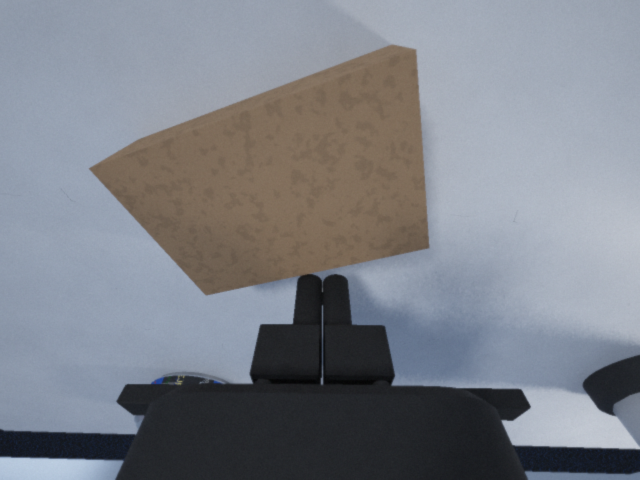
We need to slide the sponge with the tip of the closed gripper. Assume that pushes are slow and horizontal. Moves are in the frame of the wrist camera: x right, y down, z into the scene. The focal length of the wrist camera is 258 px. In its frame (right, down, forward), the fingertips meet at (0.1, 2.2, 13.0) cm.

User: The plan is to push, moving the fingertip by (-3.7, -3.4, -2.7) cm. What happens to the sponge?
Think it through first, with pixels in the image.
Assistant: The push goes from (322, 282) to (229, 209).
In the image, it goes mostly left.
The center of mass is at (281, 193).
The push's line passes below the center of mass.
Pushing left, below the center of mass, turns it clockwise.
Answer: It slides, and turns clockwise by about 35° (seen from above).

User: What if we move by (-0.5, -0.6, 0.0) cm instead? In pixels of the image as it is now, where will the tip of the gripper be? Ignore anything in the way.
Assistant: (312, 271)

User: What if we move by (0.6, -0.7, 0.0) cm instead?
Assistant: (334, 268)
